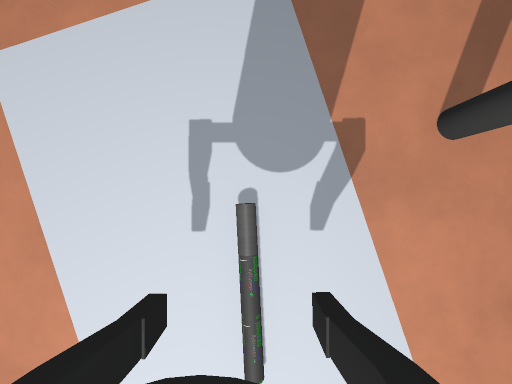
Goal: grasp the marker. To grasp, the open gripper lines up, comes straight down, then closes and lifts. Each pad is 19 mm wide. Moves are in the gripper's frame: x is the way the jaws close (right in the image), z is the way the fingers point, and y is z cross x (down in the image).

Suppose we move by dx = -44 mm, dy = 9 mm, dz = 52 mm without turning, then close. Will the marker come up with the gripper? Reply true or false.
false

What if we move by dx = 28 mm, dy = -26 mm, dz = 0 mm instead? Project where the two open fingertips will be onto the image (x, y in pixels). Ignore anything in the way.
(214, 264) and (359, 263)

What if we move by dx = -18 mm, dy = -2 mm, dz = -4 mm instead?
(132, 309) and (281, 308)

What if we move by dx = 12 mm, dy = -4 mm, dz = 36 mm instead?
(203, 278) and (316, 277)
